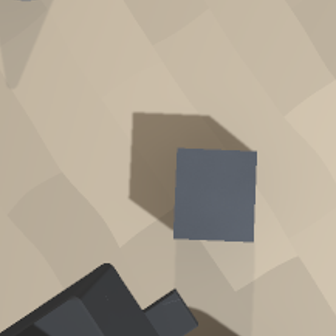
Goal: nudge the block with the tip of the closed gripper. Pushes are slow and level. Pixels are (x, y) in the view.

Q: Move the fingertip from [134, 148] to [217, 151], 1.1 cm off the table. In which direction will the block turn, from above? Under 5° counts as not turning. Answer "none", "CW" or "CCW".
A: CW
